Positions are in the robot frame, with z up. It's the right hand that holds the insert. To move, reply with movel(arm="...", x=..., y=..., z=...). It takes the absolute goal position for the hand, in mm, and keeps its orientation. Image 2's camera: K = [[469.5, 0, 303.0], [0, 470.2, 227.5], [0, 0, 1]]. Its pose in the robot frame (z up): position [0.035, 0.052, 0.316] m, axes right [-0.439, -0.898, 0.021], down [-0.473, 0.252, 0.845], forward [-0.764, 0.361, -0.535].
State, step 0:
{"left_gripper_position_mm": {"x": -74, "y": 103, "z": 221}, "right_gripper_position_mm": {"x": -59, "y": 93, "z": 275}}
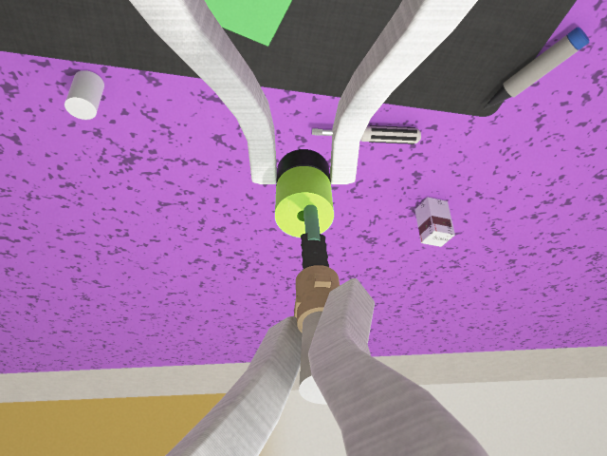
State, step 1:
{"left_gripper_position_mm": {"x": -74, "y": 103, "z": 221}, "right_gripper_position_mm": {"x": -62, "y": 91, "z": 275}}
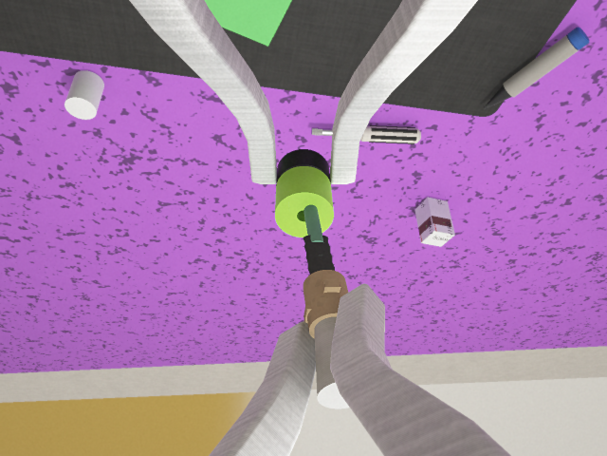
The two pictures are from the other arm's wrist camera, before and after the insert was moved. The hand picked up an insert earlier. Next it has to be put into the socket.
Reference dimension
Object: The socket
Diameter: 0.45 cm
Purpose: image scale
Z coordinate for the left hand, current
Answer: 221 mm

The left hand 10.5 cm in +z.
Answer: movel(arm="left", x=-74, y=103, z=326)
